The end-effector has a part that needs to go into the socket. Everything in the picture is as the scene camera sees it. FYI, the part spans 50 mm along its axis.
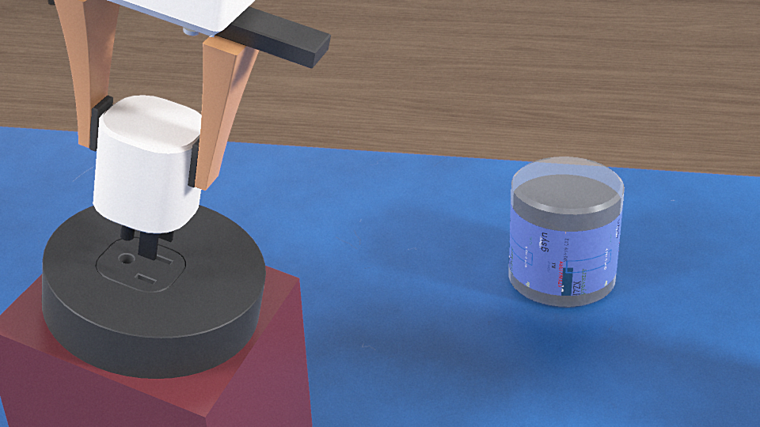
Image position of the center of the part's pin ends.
(142, 243)

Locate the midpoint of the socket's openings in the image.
(141, 263)

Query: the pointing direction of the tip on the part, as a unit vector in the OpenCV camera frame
[-0.20, 0.81, 0.55]

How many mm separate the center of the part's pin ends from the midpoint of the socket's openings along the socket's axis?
10 mm

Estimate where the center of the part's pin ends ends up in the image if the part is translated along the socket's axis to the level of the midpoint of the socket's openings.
(140, 265)

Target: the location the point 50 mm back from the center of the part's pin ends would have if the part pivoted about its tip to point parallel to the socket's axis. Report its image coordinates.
(152, 124)

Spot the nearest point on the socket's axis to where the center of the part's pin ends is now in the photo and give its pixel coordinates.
(143, 241)

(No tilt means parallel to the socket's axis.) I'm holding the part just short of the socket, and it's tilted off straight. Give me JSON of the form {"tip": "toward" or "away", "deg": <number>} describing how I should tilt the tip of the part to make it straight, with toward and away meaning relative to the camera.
{"tip": "away", "deg": 2}

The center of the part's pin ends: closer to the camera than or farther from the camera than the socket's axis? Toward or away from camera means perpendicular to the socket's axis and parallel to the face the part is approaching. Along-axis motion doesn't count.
closer

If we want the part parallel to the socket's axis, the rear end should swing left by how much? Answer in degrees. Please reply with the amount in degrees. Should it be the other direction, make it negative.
1

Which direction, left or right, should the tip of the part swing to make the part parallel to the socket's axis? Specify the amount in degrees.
right, 1°
